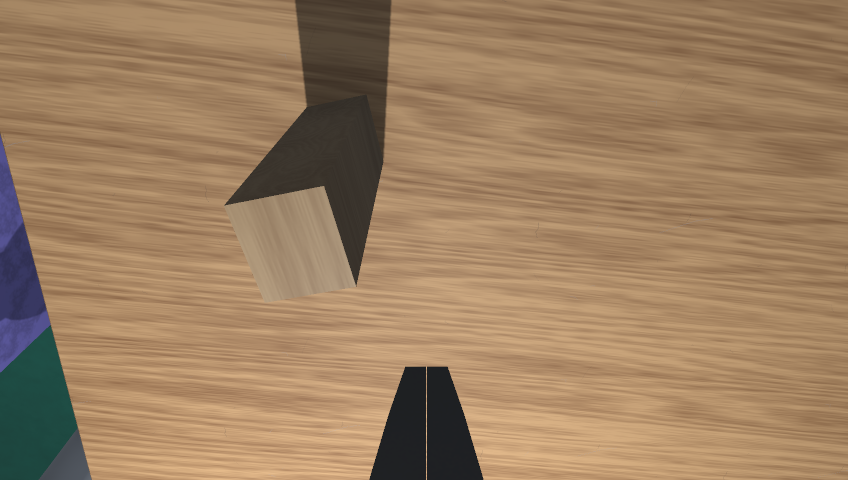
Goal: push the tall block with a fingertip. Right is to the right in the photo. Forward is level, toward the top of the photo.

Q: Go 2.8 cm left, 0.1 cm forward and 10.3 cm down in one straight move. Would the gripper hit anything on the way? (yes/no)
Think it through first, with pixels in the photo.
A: Path of the gripper's tip: [426, 385] to [359, 207]
Height above the table: 17.0 cm to 6.7 cm
After 6.1 cm, a finger hits the tall block at [356, 286].
Answer: yes
